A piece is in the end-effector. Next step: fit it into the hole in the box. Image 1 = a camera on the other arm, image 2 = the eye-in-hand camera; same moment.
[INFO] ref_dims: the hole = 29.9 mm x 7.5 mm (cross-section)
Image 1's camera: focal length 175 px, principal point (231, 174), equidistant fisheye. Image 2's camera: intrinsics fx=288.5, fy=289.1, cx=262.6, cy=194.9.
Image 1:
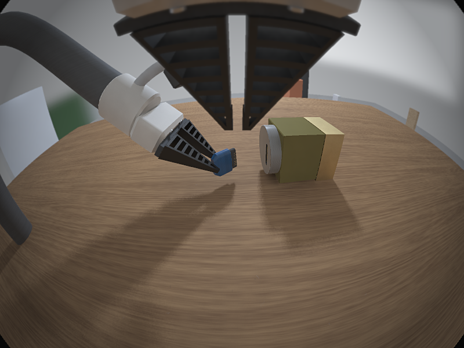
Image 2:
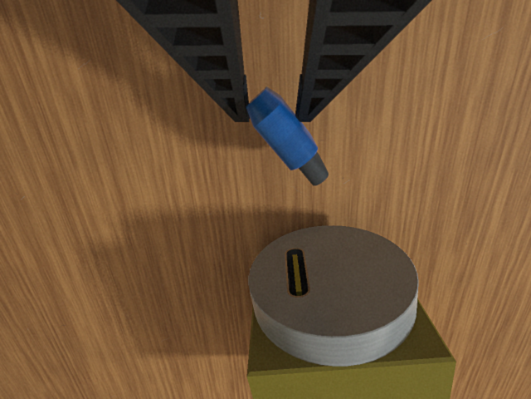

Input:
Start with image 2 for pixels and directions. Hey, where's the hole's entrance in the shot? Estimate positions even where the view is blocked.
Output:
(296, 269)
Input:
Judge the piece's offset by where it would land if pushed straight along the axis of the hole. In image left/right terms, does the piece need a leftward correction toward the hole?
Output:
Yes
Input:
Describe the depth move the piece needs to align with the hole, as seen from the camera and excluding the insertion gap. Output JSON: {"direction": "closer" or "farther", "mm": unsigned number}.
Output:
{"direction": "closer", "mm": 8}
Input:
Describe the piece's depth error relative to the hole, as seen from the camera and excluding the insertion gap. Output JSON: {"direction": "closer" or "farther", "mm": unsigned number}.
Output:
{"direction": "farther", "mm": 8}
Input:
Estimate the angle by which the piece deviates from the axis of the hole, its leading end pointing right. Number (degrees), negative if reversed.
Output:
32
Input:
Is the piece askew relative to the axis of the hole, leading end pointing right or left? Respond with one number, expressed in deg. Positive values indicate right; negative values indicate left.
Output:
32
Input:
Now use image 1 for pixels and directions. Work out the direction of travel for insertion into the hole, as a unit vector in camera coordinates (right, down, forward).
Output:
[0.99, -0.10, 0.03]
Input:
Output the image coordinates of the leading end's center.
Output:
(235, 157)
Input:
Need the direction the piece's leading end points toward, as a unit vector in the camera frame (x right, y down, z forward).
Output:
[0.81, -0.40, 0.44]
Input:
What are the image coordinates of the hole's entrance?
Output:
(266, 154)
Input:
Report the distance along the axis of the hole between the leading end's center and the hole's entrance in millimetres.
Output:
41 mm
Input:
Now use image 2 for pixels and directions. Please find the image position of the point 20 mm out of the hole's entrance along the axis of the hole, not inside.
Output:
(290, 229)
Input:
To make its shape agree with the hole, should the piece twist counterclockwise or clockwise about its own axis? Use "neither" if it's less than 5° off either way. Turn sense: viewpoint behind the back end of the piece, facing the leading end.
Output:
neither
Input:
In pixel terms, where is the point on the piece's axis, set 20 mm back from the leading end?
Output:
(283, 128)
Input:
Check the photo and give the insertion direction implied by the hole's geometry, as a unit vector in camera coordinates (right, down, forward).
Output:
[0.16, 0.90, 0.41]
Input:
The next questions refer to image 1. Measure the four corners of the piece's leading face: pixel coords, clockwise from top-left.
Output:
(232, 147), (235, 148), (237, 167), (234, 165)
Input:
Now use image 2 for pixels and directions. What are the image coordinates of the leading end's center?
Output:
(316, 169)
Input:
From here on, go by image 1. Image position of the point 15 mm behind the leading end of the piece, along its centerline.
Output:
(226, 161)
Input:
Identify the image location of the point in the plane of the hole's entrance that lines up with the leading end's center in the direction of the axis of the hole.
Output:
(264, 154)
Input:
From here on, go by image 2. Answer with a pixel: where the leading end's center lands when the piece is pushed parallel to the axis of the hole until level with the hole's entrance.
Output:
(324, 255)
